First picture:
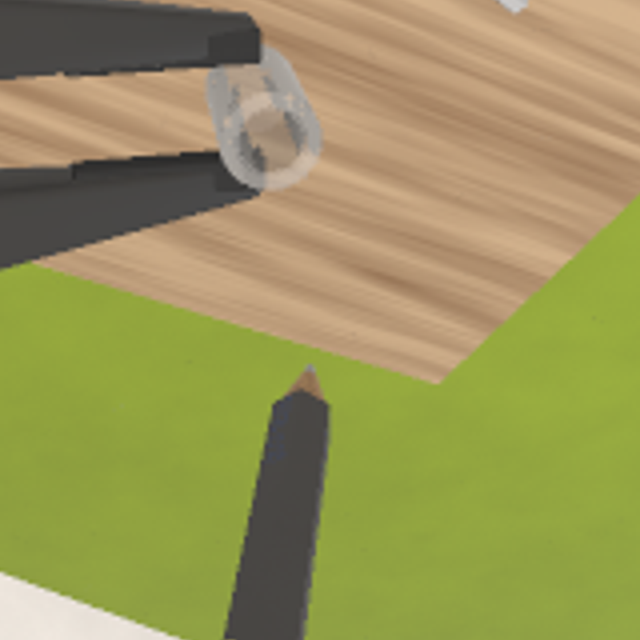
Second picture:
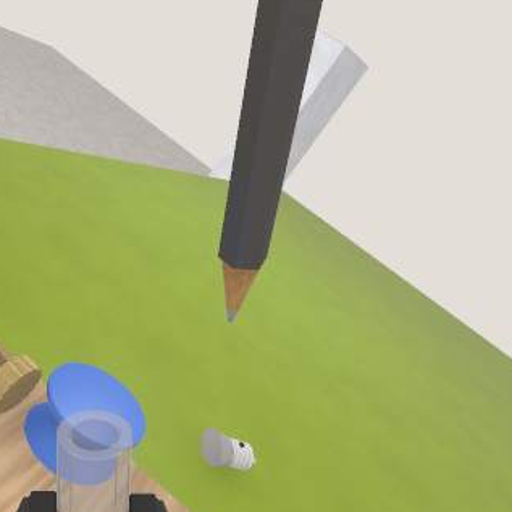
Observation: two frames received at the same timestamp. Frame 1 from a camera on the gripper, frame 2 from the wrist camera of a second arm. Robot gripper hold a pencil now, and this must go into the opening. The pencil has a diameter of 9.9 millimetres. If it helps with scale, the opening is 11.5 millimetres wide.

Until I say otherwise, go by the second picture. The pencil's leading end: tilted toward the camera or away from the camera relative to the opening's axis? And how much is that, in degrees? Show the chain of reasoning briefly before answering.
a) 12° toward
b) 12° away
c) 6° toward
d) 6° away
If it were straight, the pencil would be seen about 63° from end-on
It's seen about 51° from end-on
Its rear end leans 63 - 51 = 12° toward the camera, so its leading end points away from the camera
=> b
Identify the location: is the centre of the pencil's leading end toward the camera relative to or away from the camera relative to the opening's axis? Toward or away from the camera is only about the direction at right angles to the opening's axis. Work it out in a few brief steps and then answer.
The second picture: leading end at [230, 321], opening at [94, 432]
The first picture: leading end at [310, 367], opening at [271, 142]
Let g be the gap along the axis, d the offset away from the second picture's camera, and s the offset to the right in the second picture
s ≈ 28.7 mm
In the second picture it looks 24.1 mm out along the axis: 0.78 g + 0.62 d - 0.08 s = 24.1
In the first picture it looks -6.9 mm across the axis (right is positive): 0.9 d - 0.43 s = -6.9
Solving: g = 29.0 mm, d = 6.0 mm
=> Away
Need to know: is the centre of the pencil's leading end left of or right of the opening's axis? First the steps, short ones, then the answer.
Leading end at [230, 321], opening at [94, 432]
Gap along the axis ≈ 29.2 mm
Pushed straight in, it lands at [216, 429]
Its miss has a component of 121.5 px right
Scale that way ≈ 4.23 px/mm
Offset = 121.5 / 4.23 = 28.7 mm
=> Right
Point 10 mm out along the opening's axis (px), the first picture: [278, 160]
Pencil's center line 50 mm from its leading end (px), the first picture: [281, 540]
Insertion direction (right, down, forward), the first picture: [-0.08, -0.32, 0.95]
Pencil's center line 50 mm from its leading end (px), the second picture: [272, 95]
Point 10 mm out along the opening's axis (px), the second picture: [95, 397]
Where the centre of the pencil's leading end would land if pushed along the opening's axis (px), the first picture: [288, 294]
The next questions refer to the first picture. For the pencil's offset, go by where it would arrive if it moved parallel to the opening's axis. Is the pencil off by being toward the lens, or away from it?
Away from the lens, 28.7 mm.
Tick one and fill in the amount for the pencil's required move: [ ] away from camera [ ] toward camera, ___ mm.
Toward camera, 28.7 mm
